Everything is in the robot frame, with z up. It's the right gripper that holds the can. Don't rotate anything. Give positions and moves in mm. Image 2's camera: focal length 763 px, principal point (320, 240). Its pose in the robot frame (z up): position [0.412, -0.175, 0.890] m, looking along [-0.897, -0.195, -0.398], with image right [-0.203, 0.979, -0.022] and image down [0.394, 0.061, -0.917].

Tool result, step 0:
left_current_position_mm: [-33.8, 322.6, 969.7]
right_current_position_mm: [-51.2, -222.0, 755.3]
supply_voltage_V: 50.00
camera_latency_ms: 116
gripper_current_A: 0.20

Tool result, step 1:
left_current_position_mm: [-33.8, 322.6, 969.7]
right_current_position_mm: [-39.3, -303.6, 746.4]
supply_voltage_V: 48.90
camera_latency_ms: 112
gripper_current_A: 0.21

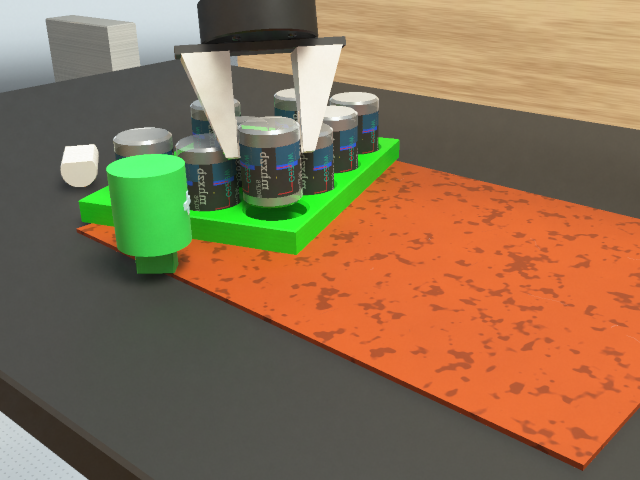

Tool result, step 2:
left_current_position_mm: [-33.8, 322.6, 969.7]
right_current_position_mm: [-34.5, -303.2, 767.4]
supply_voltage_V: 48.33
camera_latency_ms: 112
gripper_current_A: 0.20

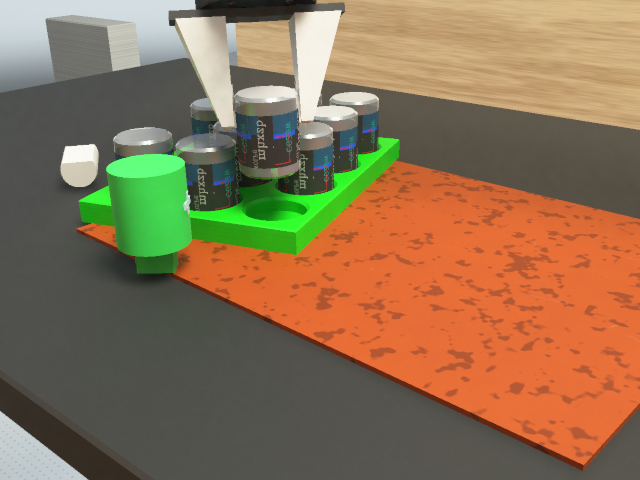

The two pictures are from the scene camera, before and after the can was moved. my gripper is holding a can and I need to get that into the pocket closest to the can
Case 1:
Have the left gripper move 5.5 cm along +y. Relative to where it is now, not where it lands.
[0.0, 55.0, 0.0]

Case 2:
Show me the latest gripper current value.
0.20 A
